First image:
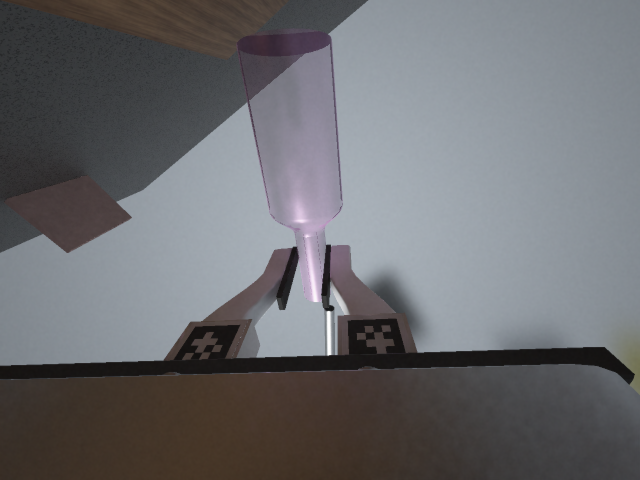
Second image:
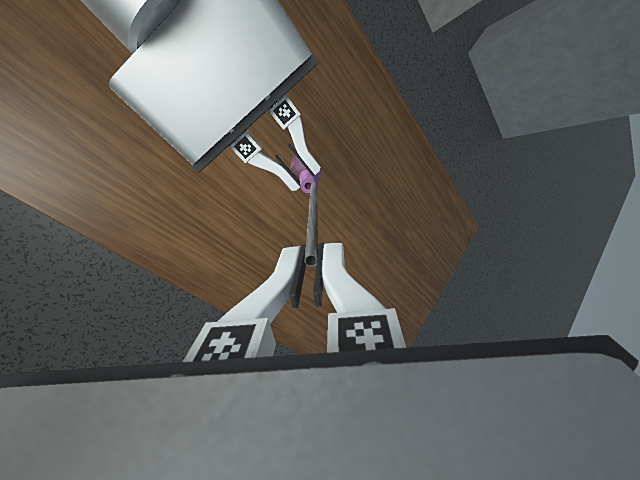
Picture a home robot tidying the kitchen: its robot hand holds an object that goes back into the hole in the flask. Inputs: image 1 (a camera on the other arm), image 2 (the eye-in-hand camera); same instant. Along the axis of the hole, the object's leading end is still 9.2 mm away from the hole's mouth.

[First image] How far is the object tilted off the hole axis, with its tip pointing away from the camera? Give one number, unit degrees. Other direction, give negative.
2

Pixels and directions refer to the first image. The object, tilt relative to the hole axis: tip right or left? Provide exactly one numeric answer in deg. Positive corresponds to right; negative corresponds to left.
5

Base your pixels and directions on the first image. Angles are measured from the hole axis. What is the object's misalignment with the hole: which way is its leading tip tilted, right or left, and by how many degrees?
Right, 5 degrees

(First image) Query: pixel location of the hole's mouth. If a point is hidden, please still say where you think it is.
[317, 293]

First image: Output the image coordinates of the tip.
[329, 308]

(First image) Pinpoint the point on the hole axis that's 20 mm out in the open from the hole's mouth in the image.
[322, 327]

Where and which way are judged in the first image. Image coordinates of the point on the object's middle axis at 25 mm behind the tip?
[329, 348]

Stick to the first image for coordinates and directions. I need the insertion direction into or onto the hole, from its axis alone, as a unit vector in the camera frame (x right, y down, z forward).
[-0.08, -0.90, -0.42]

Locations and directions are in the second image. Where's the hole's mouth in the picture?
[308, 185]

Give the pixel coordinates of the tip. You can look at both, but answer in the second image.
[314, 186]

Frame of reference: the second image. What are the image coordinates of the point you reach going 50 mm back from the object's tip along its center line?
[313, 209]

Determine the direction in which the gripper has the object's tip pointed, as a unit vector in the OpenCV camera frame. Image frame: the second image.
[-0.05, -0.45, 0.89]

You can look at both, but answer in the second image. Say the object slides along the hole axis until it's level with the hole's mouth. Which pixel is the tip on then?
[313, 183]

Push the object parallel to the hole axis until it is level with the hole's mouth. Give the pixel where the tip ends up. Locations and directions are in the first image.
[327, 292]
